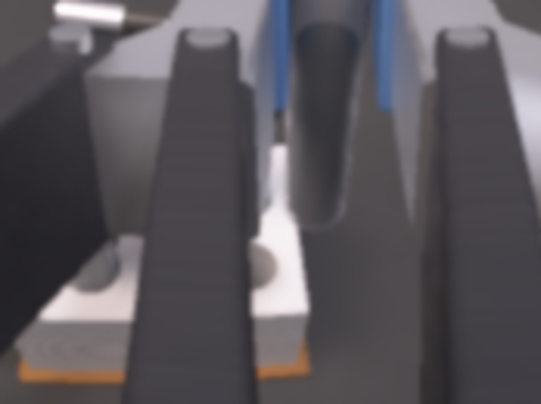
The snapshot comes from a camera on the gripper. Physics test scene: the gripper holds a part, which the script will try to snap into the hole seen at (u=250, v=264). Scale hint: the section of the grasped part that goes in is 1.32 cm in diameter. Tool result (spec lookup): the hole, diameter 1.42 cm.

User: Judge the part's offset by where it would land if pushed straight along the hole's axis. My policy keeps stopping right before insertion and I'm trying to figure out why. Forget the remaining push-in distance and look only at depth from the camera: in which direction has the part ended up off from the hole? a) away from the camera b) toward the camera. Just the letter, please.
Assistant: b
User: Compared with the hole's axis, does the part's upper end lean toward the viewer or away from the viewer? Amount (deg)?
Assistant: away, 3 deg
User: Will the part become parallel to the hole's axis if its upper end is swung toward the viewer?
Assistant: yes
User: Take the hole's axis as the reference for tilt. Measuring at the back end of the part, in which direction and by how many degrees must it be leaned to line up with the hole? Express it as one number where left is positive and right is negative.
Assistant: -2°
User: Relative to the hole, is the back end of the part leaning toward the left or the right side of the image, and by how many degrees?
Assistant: Toward the left side, 2 degrees
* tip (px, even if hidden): (313,208)
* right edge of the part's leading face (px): (341,210)
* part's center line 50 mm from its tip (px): (326,55)
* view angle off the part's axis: 33 deg
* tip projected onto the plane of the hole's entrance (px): (301,278)
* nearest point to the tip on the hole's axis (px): (254,191)
